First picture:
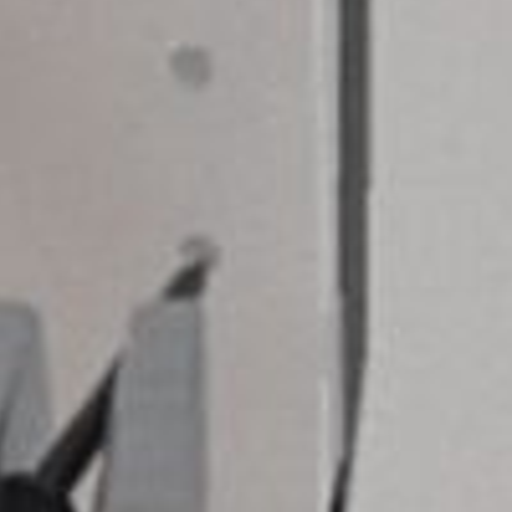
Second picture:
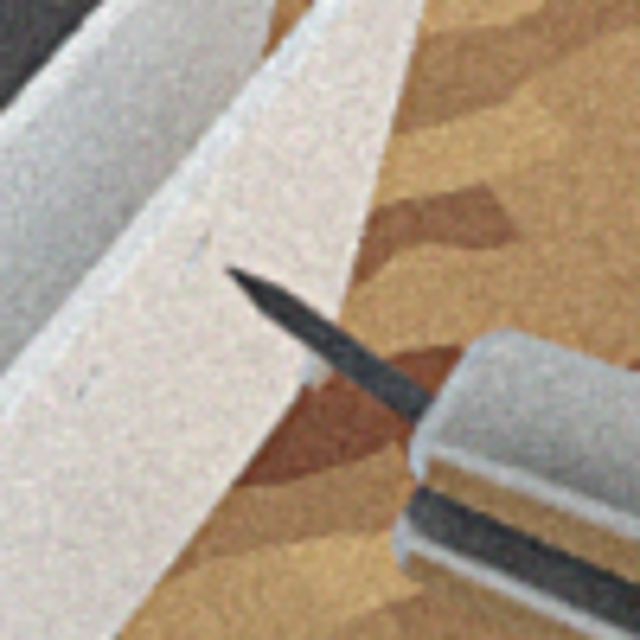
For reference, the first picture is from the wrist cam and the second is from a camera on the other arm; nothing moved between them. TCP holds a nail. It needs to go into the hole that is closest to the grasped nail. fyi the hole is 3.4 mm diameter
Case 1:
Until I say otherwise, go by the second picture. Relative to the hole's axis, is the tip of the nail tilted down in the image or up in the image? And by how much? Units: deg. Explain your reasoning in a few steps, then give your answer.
Tip at [225, 266]
10 mm back along its center line: [325, 339]
If it were straight, that would be at [334, 323]
The difference has a component of 17.8 px down in the image
At about 12.58 px/mm, that's 17.8 / 12.58 = 1.4 mm
Its tail end leans asin(1.4 / 10) = 8° that way, so its tip points up in the image
Answer: 8° up
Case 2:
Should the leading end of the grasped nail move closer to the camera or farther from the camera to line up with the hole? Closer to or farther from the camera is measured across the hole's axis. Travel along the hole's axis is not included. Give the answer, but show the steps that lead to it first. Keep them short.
The second picture: tip at [225, 266], hole at [199, 249]
The first picture: tip at [205, 260], hole at [195, 257]
Let g be the gap along the axis, d the offset away from the second picture's camera, and s the offset downward in the second picture
s ≈ 0.3 mm
In the second picture it looks 2.5 mm out along the axis: 0.97 g + 0.24 d = 2.5
In the first picture it looks 0.0 mm out along the axis: 0.5 g + 0.72 d - 0.48 s = 0.0
Solving: g = 3.1 mm, d = -1.9 mm
Answer: Farther
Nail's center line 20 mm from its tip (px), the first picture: [130, 370]
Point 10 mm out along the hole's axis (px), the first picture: [177, 316]
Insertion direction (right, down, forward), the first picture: [0.07, -0.52, 0.85]
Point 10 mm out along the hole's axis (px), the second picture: [307, 305]
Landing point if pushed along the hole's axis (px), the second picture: [193, 249]
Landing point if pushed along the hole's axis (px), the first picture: [210, 243]
